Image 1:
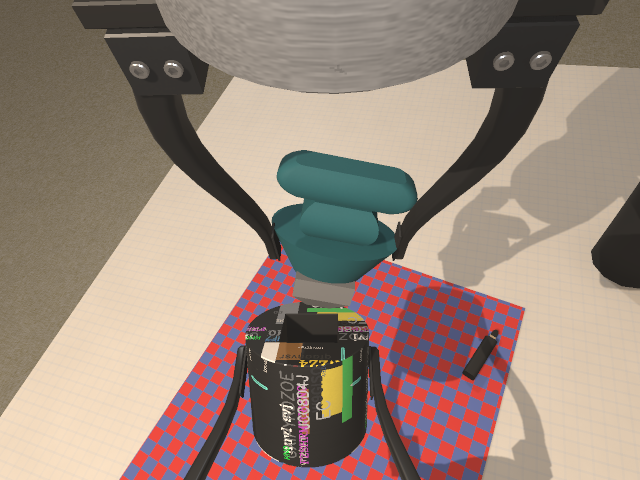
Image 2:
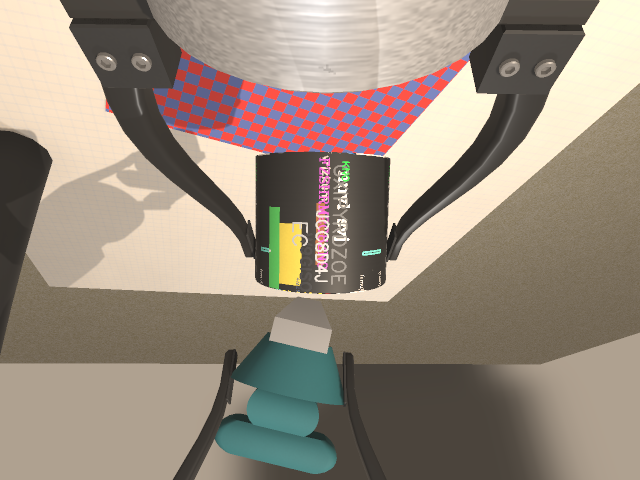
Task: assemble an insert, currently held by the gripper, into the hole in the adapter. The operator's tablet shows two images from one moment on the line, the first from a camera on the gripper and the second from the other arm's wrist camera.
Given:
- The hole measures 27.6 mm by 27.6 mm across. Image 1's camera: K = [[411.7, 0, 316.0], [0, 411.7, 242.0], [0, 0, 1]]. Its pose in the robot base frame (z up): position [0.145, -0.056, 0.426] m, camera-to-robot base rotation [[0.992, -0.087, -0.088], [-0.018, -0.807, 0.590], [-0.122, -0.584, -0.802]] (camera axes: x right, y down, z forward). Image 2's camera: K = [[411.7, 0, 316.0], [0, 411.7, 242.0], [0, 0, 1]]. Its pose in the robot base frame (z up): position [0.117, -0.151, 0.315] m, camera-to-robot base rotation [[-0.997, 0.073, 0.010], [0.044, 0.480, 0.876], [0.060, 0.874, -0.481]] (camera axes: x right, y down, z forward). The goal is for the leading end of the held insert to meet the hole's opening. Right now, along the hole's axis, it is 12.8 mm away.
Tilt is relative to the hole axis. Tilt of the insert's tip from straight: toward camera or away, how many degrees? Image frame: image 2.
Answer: Away, 18°
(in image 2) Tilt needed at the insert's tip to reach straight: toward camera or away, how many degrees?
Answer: Toward, 18°
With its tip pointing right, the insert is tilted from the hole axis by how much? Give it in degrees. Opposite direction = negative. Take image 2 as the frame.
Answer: 12
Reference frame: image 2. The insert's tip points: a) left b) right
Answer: b
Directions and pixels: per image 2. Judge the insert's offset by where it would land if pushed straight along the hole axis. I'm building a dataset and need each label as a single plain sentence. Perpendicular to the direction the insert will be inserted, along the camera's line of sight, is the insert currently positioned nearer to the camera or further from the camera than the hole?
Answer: It is positioned further from the camera.
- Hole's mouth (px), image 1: (310, 327)
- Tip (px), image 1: (318, 298)
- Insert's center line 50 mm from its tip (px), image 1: (338, 218)
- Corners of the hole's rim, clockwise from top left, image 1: (286, 313), (337, 314), (337, 342), (279, 341)
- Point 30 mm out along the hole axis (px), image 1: (308, 272)
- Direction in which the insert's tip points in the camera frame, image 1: [-0.17, 0.78, 0.60]
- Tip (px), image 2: (309, 299)
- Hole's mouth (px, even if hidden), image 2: (317, 277)
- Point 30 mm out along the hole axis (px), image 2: (316, 337)
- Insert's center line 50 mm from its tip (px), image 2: (285, 401)
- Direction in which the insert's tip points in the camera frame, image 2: [0.22, -0.95, 0.20]
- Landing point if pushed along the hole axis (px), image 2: (309, 274)
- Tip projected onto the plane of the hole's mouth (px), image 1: (318, 320)
